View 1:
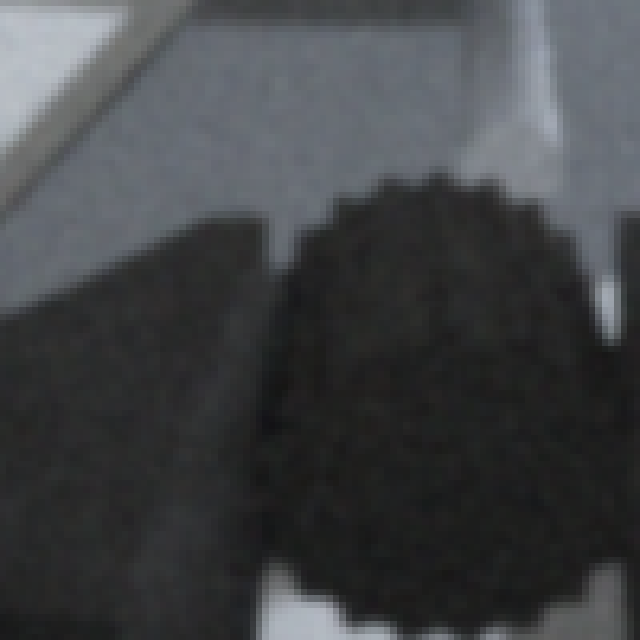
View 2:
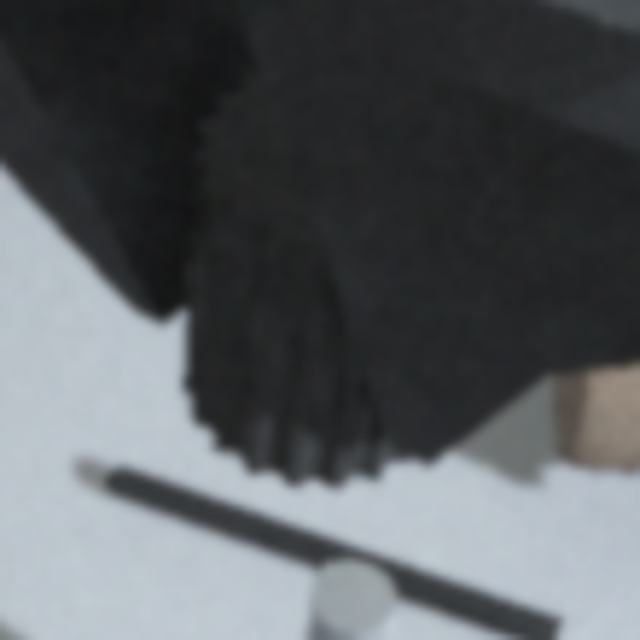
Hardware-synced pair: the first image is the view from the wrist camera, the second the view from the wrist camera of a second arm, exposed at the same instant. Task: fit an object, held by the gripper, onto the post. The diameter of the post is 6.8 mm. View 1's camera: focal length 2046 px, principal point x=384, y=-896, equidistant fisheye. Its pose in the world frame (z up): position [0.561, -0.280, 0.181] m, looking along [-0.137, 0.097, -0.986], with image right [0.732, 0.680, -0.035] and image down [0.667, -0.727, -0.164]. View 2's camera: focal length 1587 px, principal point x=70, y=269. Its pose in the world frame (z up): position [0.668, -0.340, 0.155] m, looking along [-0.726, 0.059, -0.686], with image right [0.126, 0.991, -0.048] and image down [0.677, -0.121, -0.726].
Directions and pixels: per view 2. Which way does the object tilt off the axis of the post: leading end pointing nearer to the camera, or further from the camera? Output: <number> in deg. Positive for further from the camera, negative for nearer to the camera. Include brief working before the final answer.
If it were straight, the object would be seen about 43° from end-on
It's seen about 41° from end-on
Its tail end leans 43 - 41 = 2° nearer to the camera, so its leading end points further from the camera
Answer: 2
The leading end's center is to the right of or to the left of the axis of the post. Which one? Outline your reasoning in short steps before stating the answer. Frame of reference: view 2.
Leading end at x=310, y=387, post at x=352, y=596
Gap along the axis ≈ 22.0 mm
Pushed straight on, it lands at x=294, y=573
Its miss has a component of 60.2 px to the left
Scale that way ≈ 12.71 px/mm
Offset = 60.2 / 12.71 = 4.7 mm
Answer: left
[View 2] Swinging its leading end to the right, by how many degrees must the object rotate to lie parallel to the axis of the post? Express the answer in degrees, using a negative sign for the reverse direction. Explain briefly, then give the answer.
Leading end at x=310, y=387
10 mm back along its center line: x=323, y=287
If it were straight, that would be at x=318, y=284
The difference has a component of 5.7 px to the right
At about 15.19 px/mm, that's 5.7 / 15.19 = 0.4 mm
Its tail end leans asin(0.4 / 10) = 2° that way, so its leading end points to the left
Answer: 2
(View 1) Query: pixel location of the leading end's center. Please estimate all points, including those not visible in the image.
x=433, y=314
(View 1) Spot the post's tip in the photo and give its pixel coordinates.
x=511, y=167
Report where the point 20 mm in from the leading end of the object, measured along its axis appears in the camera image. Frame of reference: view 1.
x=446, y=479
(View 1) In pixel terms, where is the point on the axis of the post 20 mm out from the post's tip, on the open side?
x=519, y=284
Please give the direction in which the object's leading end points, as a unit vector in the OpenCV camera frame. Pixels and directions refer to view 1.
[-0.01, 0.16, 0.99]
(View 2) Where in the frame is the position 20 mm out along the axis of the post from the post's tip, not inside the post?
x=373, y=429
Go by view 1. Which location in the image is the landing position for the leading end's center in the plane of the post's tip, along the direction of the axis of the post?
x=437, y=181
